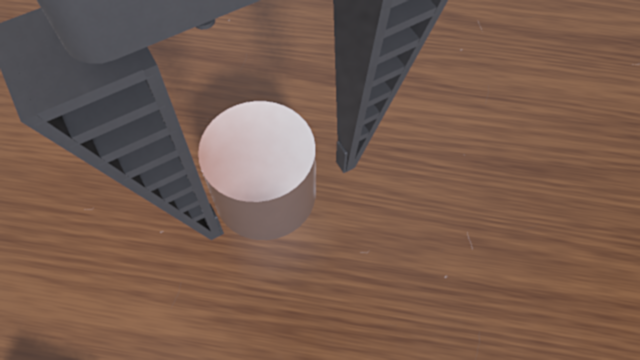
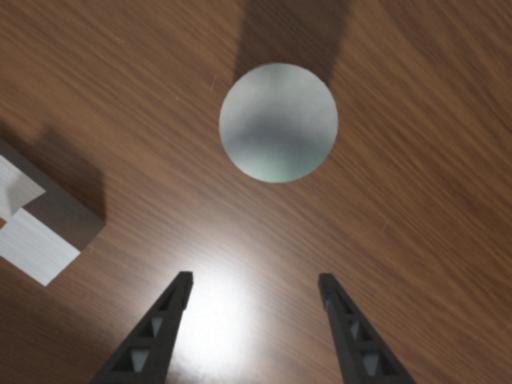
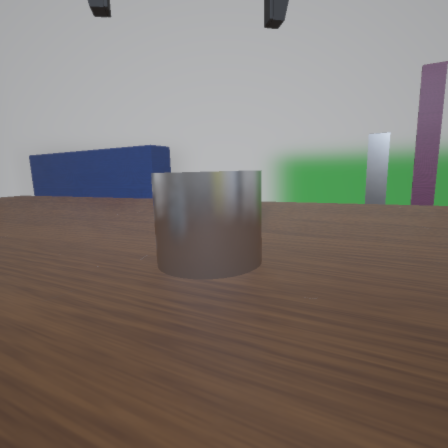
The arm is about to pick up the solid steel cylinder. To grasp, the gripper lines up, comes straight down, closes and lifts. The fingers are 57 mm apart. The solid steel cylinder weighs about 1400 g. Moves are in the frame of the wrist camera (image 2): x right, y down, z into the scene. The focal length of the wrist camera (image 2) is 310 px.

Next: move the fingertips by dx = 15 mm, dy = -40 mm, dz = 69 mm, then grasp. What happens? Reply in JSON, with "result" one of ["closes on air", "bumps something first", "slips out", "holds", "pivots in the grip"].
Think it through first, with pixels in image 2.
Open fingertips: (236, 189) and (320, 191)
Their height above the table: 31 mm
Way in: clear.
Between the pads: nothing. They close 12 mm to the side of it.
Answer: {"result": "closes on air"}

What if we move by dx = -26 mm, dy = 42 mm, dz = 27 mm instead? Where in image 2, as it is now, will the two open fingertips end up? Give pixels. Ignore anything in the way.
(154, 340) and (259, 342)

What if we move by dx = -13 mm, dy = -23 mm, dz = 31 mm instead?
(181, 220) and (284, 221)
